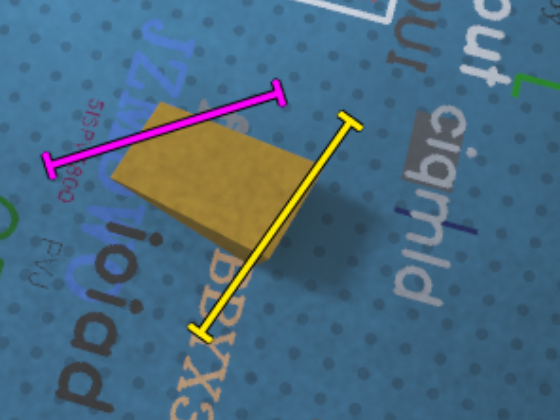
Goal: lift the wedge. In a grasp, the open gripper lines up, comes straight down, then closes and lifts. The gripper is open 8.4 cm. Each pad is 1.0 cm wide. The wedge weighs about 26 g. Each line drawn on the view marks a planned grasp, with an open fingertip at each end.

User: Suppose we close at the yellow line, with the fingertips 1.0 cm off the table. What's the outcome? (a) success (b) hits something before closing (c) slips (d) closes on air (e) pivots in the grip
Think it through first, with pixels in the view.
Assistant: Open fingertips: [200, 333] and [350, 121]
Way in: clear.
The fingers overlap it by 2.0 cm from their tips.
Width at the pads: 3.0 cm
Once gripped, the pads press on it head-on.
Weight: about 26 g
Center of mass: [227, 189], 1.9 cm horizontally from the middle of where it's gripped
The pads can hold that.
Answer: a
